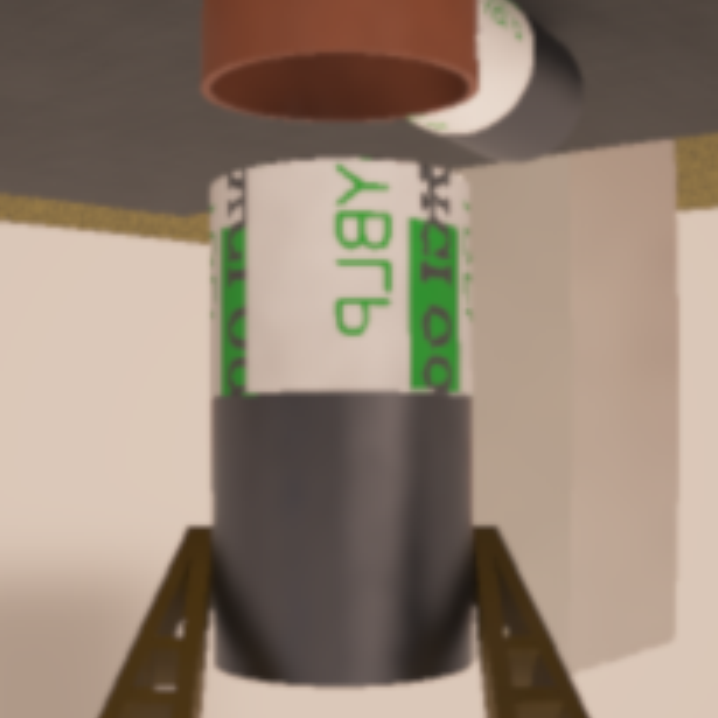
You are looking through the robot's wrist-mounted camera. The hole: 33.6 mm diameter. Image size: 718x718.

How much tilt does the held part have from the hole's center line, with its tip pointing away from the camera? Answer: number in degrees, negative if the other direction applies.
+1.6
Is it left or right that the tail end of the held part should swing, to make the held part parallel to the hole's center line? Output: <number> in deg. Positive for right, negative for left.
-0.3
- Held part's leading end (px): [339, 186]
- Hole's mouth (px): [340, 90]
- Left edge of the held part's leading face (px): [211, 188]
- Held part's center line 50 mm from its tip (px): [342, 579]
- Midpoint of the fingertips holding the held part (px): [342, 542]
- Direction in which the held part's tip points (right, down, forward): [-0.01, -1.00, -0.02]
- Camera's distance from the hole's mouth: 16.0 cm
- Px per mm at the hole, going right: 7.7
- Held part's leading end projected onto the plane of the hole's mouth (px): [339, 90]
